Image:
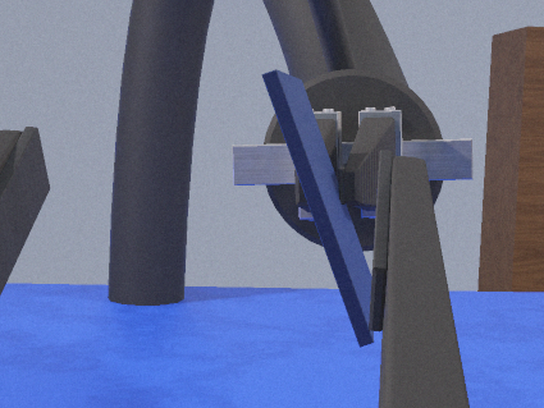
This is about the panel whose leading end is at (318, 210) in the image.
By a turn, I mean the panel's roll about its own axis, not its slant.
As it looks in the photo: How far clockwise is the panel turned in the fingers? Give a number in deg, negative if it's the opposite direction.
-18

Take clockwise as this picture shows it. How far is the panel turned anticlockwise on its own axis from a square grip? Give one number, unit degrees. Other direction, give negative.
18
